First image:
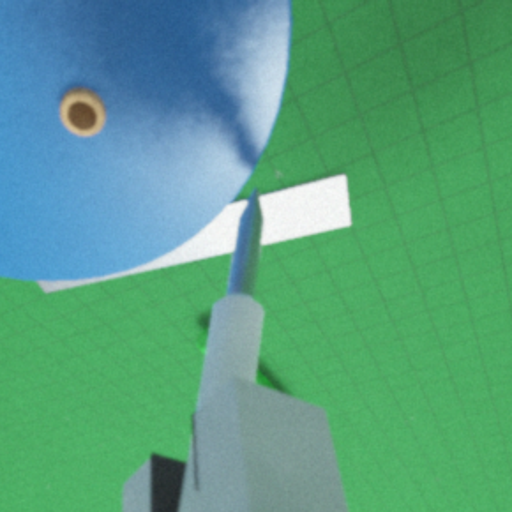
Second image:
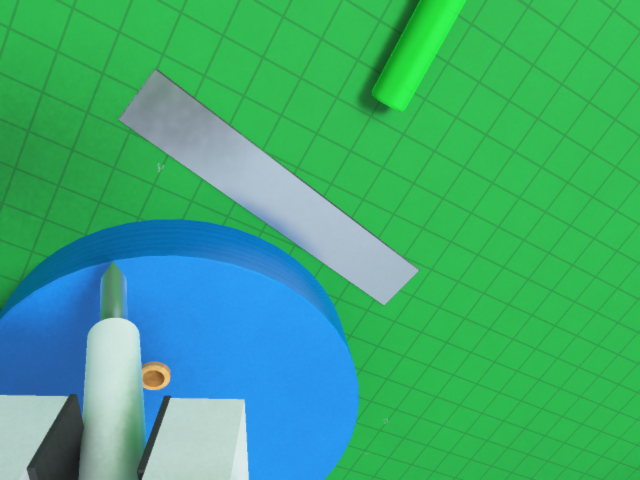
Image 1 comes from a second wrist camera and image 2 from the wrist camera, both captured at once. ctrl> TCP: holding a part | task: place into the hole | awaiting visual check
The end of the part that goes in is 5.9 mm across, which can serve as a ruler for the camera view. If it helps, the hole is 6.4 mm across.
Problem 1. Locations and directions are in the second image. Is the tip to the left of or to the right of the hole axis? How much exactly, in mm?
17.6 mm left

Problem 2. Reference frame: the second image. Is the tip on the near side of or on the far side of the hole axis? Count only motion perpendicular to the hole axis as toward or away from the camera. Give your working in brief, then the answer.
The second image: tip at [113, 263], hole at [153, 378]
The first image: tip at [256, 188], hole at [82, 116]
Let g be the gap along the axis, d the offset away from the second image's camera, and s the offset to the right in the second image
s ≈ -17.6 mm
In the second image it looks -28.0 mm out along the axis: 0.66 g + 0.75 d + 0.06 s = -28.0
In the first image it looks 2.1 mm out along the axis: 0.57 g - 0.38 d + 0.73 s = 2.1
Solving: g = 1.4 mm, d = -37.2 mm
Final answer: near side

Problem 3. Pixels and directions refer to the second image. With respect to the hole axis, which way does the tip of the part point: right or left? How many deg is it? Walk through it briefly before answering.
Tip at [113, 263]
50 mm back along its center line: [113, 395]
If it were straight, that would be at [65, 397]
The difference has a component of 46.4 px right
At about 5.73 px/mm, that's 46.4 / 5.73 = 8.1 mm
Its tail end leans asin(8.1 / 50) = 9° that way, so its tip points left
Final answer: 9° left
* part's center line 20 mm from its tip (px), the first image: [245, 261]
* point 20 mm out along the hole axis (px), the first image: [67, 181]
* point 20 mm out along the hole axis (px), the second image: [145, 429]
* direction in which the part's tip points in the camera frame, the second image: [-0.31, -0.46, 0.83]
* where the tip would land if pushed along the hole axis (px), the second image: [114, 260]
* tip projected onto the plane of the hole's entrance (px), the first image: [256, 184]

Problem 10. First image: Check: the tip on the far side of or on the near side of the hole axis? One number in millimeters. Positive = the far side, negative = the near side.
+12.0

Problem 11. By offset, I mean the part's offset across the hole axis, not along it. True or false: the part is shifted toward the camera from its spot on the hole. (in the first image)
False

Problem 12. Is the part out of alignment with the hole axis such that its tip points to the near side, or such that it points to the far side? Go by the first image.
near side

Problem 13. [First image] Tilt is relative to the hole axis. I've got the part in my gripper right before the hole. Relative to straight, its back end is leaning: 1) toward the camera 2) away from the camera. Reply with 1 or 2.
2
